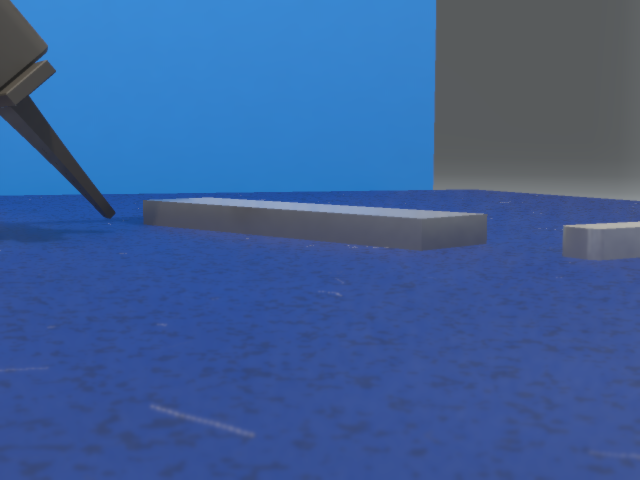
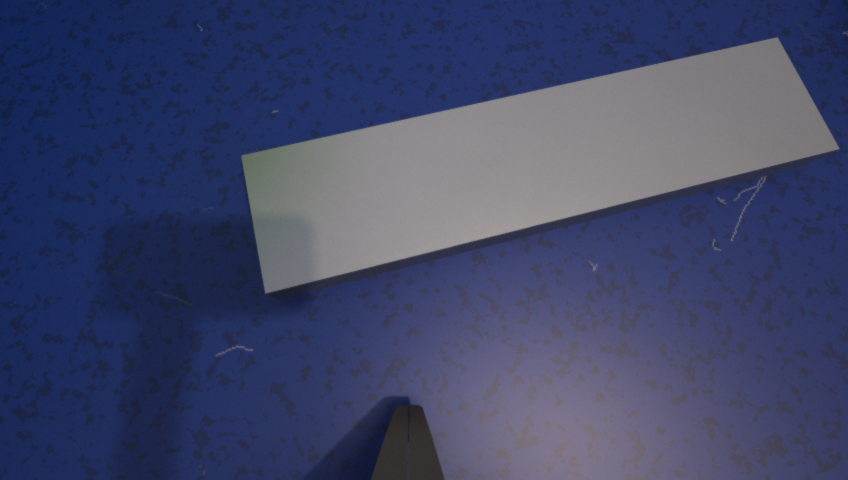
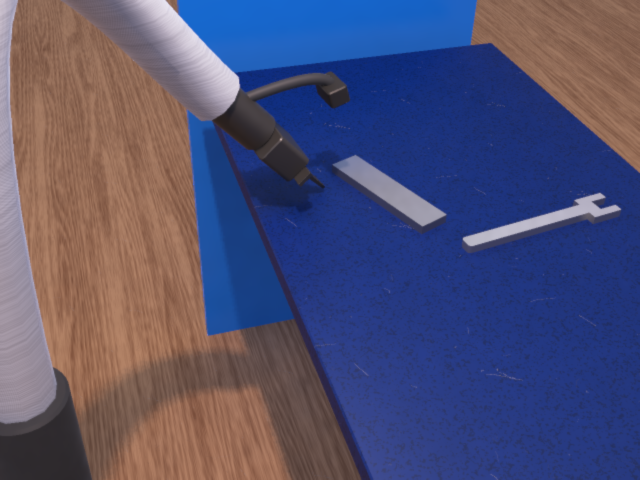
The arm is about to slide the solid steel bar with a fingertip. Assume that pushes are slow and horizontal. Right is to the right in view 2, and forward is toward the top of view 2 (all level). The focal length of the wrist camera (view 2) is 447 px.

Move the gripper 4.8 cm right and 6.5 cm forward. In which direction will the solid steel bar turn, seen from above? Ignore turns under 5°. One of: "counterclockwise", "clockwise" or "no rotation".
no rotation

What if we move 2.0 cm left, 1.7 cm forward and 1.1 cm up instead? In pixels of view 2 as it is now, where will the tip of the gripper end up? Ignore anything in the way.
(329, 343)
